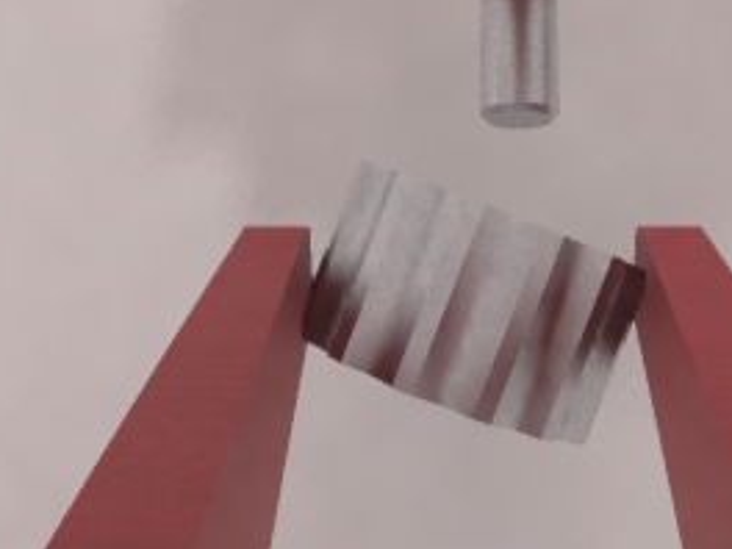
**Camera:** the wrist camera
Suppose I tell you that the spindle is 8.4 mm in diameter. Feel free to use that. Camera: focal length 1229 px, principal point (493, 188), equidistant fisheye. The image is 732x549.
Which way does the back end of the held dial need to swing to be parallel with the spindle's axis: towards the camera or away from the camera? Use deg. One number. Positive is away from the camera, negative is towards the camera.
-9.7

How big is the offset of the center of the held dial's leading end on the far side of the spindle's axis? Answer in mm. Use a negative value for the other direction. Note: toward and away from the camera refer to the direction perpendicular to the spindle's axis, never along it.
5.8

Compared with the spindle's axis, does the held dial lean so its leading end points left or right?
right

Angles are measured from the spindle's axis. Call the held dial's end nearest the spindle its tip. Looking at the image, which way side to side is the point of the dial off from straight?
Right

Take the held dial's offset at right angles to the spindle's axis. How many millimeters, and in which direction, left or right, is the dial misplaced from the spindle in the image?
1.6 mm, left

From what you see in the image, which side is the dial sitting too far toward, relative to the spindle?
The left
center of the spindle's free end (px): (519, 120)
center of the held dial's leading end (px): (505, 217)
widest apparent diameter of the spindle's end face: 66 px
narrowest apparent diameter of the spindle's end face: 18 px
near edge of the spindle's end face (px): (520, 111)
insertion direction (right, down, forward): [-0.01, -0.98, 0.22]
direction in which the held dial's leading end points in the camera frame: [0.36, -0.93, 0.04]
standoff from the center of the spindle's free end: 9.1 mm
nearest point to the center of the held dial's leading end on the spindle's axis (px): (520, 205)
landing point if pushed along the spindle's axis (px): (504, 135)
